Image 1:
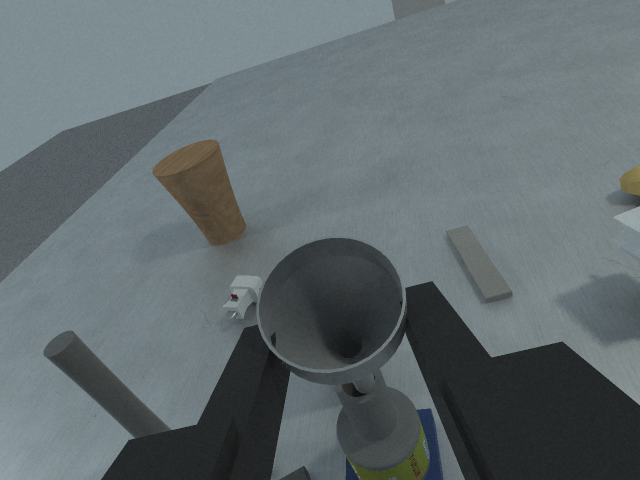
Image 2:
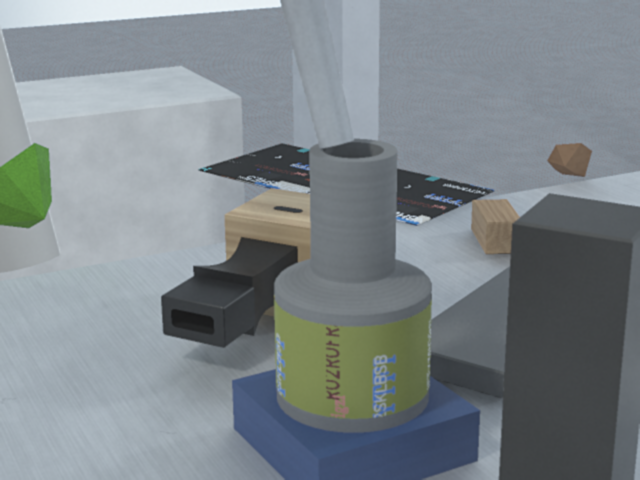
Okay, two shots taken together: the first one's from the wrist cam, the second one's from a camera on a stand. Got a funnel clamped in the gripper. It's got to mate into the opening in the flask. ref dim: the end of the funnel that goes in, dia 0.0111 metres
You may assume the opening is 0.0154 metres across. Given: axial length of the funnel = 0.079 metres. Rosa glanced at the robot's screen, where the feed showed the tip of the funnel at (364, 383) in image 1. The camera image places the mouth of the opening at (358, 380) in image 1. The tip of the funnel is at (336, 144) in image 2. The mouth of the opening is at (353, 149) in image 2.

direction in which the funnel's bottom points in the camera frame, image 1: [0.23, 0.58, 0.78]
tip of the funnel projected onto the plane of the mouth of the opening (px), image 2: (336, 149)
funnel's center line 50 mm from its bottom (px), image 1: (345, 337)
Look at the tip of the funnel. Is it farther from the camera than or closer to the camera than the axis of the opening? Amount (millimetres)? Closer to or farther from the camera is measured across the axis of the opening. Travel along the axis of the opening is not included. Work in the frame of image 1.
closer, 3.5 mm
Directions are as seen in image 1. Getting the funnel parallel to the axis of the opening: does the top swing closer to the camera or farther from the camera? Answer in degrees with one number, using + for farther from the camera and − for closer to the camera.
18
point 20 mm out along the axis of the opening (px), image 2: (353, 70)
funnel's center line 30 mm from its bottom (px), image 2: (308, 25)
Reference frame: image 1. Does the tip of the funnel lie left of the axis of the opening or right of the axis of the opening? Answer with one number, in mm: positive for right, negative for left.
2.3
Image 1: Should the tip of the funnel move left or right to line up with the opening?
left
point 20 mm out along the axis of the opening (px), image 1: (345, 352)
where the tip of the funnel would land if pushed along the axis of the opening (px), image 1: (365, 385)
